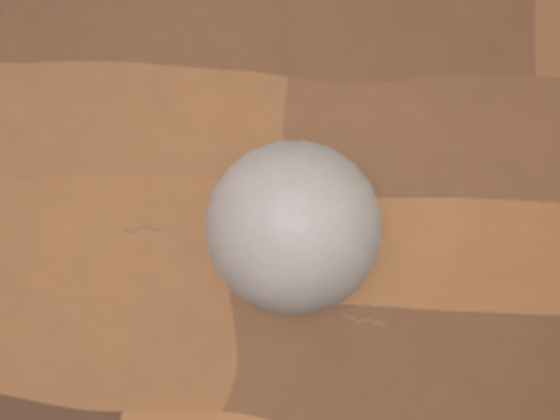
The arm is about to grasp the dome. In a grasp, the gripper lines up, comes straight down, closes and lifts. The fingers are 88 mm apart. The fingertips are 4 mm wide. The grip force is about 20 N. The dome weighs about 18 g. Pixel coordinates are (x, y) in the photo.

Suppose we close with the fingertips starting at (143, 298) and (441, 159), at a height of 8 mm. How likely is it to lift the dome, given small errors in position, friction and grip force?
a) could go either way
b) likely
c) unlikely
b
